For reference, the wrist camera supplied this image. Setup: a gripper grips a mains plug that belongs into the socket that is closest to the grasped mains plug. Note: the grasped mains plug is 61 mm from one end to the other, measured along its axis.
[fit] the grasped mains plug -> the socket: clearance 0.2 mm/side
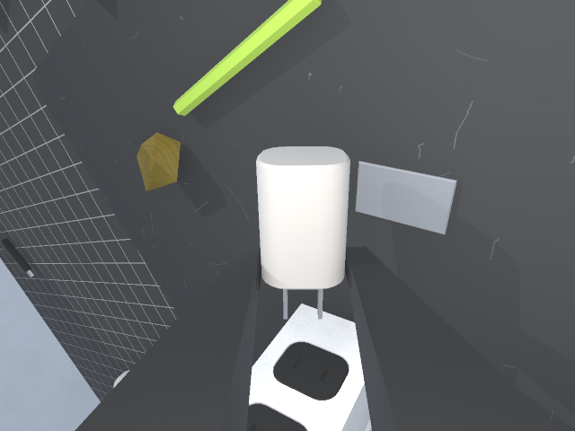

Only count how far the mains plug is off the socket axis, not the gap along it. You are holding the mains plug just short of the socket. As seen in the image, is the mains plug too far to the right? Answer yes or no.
No
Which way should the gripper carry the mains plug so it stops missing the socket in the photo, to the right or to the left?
It should carry it to the right.
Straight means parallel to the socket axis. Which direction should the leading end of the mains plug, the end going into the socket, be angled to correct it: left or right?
right
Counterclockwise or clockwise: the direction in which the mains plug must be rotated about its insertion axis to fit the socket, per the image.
clockwise
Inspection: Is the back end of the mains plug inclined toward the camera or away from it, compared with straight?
The back end is inclined 6° away from the camera.
